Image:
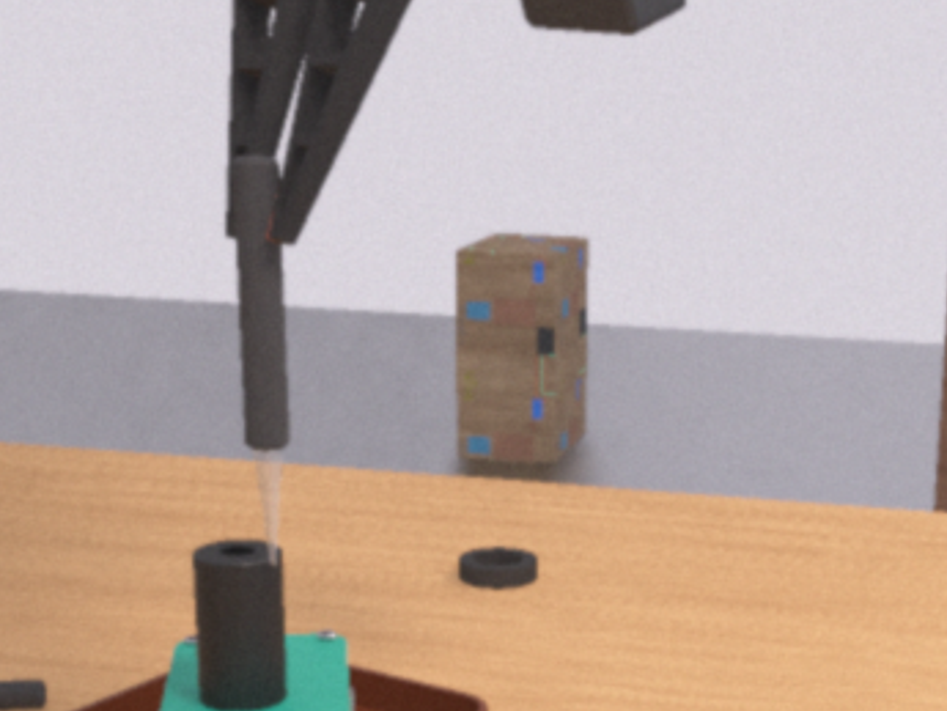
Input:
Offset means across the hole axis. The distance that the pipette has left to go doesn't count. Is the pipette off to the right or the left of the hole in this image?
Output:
The right
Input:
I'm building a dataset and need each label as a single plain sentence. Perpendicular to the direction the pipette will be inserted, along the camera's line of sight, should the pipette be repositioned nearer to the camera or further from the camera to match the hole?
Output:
It should be repositioned further from the camera.
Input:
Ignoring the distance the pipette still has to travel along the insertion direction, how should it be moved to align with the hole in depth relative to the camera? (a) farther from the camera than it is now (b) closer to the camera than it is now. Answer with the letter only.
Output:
a
